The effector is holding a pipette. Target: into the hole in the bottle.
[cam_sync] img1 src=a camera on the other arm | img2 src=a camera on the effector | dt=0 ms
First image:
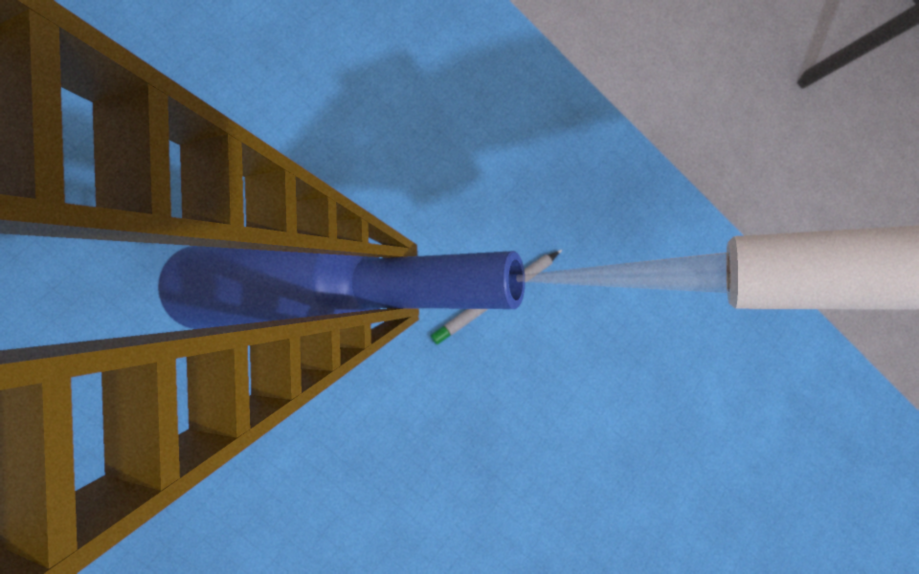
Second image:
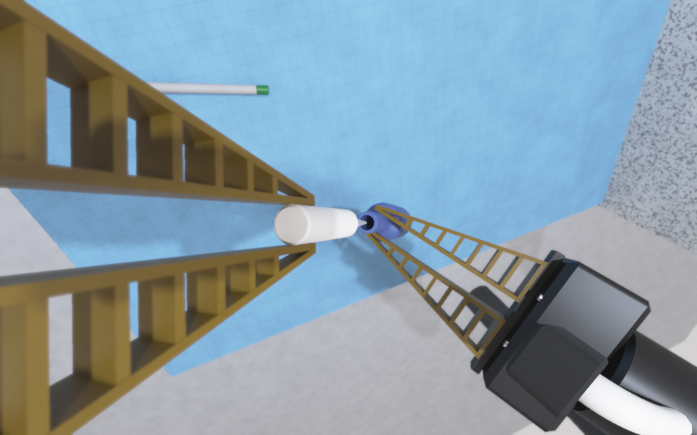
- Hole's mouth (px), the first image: [516, 280]
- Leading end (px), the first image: [517, 278]
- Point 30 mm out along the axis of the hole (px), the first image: [653, 276]
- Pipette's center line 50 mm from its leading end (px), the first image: [770, 271]
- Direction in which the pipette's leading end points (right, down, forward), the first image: [-0.89, 0.02, 0.46]
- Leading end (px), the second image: [365, 222]
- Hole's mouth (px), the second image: [366, 222]
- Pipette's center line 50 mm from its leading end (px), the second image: [341, 223]
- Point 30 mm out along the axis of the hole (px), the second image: [353, 222]
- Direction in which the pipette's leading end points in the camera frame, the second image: [0.29, 0.01, 0.96]
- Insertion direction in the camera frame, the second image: [0.29, 0.01, 0.96]
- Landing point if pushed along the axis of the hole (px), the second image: [365, 222]
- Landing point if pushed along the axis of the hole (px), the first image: [516, 278]

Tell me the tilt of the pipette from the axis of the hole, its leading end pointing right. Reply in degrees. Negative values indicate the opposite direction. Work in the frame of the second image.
0

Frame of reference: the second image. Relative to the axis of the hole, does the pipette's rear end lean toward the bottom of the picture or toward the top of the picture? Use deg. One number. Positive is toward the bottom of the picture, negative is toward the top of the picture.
0

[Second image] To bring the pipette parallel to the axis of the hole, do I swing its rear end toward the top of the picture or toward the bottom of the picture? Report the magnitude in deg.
0°

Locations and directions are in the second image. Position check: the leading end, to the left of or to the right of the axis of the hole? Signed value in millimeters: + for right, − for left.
-0.7

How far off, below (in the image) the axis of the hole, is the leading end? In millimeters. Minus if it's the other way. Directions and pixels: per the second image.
0.1

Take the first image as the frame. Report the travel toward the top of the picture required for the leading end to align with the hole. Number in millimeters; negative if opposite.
-0.4
